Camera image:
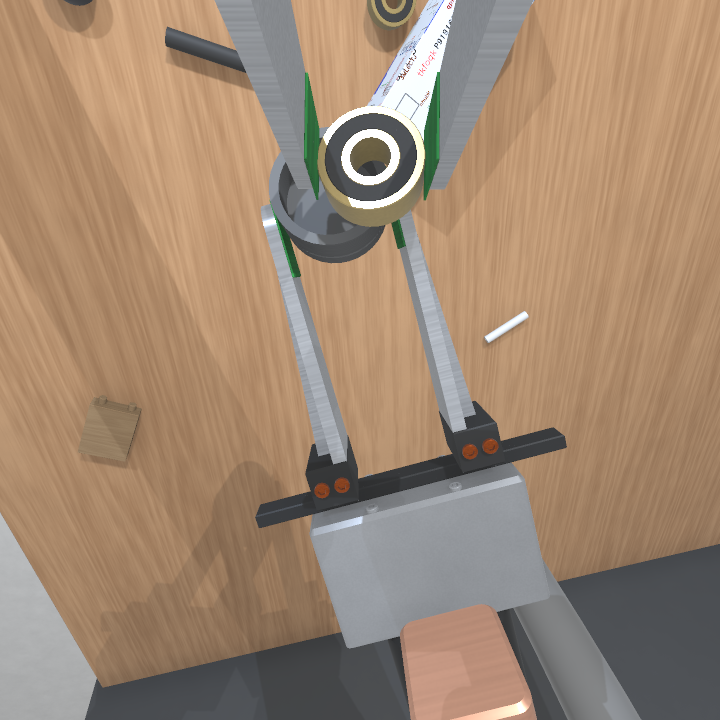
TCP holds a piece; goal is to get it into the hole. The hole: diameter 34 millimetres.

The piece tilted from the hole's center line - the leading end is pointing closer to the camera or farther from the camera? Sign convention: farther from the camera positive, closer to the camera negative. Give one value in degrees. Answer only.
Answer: -3
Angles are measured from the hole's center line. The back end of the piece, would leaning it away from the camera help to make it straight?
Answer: No
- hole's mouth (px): (328, 185)
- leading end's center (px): (373, 178)
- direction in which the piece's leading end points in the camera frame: [0.10, 0.09, 0.99]
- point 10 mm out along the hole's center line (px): (324, 171)
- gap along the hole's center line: 1.3 mm
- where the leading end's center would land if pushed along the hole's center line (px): (373, 180)
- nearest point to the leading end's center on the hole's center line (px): (327, 183)
